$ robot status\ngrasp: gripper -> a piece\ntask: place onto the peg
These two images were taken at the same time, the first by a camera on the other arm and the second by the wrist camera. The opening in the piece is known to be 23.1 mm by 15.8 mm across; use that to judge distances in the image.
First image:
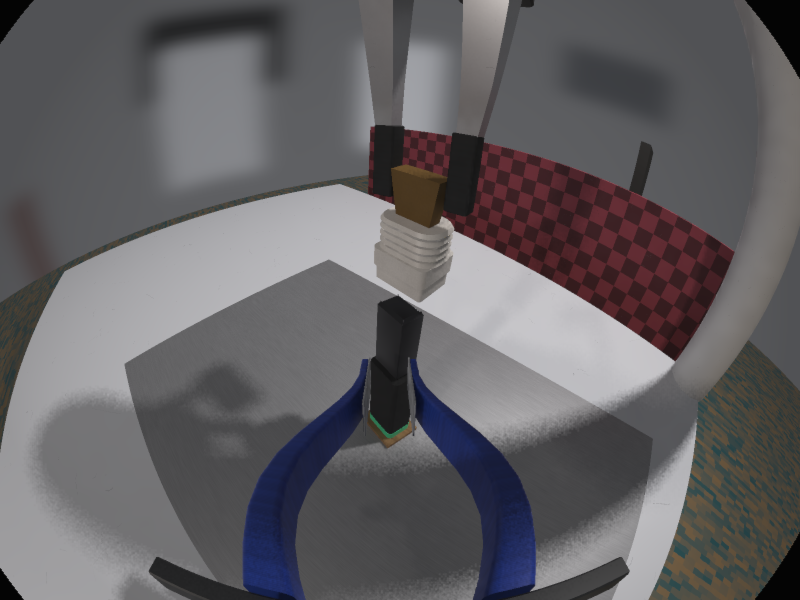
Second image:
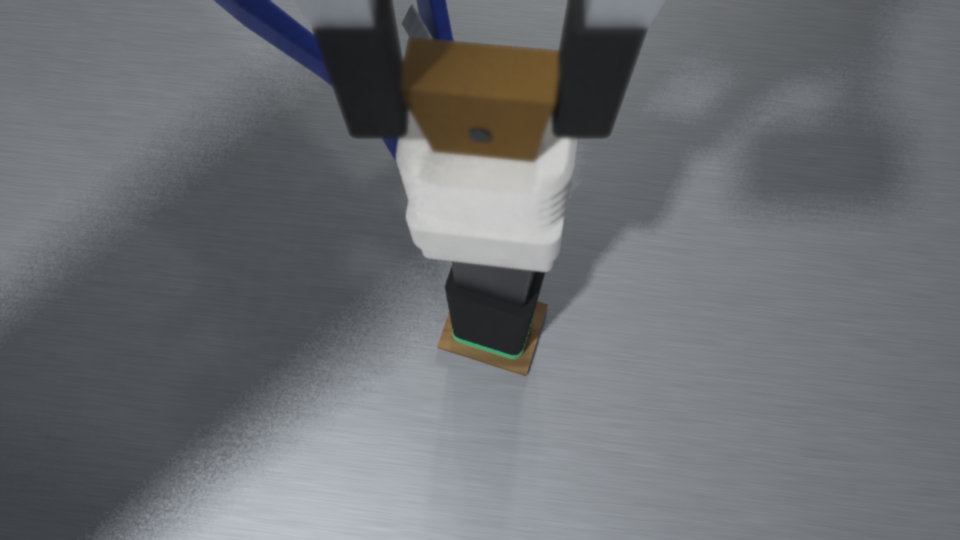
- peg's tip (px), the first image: (400, 306)
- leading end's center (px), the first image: (410, 279)
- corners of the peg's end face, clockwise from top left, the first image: (379, 301), (398, 293), (422, 312), (403, 321)
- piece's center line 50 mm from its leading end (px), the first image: (419, 190)
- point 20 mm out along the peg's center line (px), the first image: (403, 275)
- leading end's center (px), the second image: (493, 220)
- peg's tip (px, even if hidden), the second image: (499, 223)
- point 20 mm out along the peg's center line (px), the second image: (500, 194)
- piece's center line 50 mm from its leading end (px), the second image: (482, 98)
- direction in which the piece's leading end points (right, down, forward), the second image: [0.05, 0.37, 0.93]
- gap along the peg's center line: 16.0 mm
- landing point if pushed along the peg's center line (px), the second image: (492, 241)
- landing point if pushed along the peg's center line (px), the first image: (407, 303)
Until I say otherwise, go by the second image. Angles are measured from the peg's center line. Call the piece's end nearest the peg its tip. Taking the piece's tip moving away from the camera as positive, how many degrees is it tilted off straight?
-5°
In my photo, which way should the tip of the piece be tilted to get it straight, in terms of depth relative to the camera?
Away from the camera
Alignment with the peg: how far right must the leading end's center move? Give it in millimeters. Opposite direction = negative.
1.5
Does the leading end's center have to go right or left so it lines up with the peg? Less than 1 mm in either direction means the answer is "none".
right
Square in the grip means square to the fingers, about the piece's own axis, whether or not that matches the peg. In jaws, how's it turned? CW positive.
+8°
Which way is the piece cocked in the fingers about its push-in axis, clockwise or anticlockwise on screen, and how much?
clockwise, 8°
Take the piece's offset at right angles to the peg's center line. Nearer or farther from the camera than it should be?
nearer
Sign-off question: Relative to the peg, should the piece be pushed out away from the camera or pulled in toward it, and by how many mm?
Out away from the camera, 5.0 mm
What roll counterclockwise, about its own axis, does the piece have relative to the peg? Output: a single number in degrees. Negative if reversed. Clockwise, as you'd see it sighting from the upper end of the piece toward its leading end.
10
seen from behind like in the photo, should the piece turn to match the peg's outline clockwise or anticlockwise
clockwise
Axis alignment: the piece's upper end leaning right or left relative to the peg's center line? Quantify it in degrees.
left, 3°
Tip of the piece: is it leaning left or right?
Right.
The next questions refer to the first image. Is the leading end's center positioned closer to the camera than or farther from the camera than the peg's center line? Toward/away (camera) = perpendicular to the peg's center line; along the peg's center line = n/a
farther
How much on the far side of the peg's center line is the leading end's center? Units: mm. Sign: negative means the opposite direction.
3.4
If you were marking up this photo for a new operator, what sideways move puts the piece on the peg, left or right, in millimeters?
Left, 3.9 mm
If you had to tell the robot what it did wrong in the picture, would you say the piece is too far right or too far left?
I'd say it's too far right.
